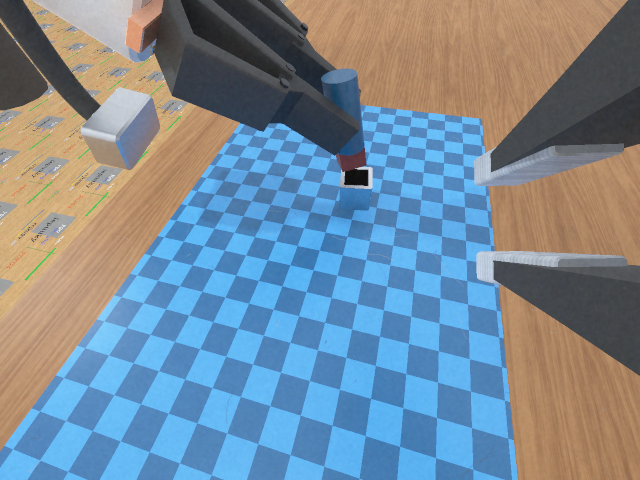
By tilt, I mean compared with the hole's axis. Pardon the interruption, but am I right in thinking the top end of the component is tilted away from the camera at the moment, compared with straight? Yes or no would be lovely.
Yes

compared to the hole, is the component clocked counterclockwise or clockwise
counterclockwise

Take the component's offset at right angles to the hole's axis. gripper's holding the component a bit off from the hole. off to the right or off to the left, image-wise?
to the left

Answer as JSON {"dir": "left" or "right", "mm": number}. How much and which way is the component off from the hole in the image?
{"dir": "left", "mm": 4.6}

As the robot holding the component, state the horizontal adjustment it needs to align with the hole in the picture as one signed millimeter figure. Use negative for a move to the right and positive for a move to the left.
-4.6 mm

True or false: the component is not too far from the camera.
True

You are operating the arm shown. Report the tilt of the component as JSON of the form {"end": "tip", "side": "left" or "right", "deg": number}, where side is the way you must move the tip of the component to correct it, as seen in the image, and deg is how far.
{"end": "tip", "side": "left", "deg": 11}

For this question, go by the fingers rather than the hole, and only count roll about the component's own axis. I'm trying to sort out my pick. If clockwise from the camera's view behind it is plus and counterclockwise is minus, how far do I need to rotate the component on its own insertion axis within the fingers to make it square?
19°
